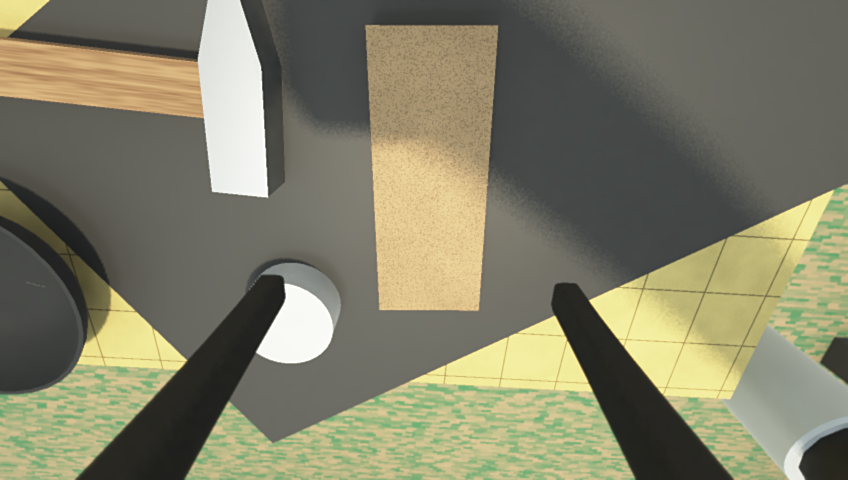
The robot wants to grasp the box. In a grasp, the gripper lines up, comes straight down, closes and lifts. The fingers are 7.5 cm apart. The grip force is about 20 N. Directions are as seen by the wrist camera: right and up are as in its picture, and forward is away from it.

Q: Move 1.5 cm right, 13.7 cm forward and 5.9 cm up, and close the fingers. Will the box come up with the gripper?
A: No.

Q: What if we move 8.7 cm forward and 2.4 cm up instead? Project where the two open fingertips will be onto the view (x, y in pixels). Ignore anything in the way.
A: [345, 218] and [497, 223]

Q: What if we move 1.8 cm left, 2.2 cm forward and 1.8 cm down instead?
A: [252, 334] and [476, 340]

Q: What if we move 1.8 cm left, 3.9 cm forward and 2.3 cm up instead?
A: [272, 213] and [471, 219]

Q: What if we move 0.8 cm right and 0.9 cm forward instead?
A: [322, 284] and [571, 291]
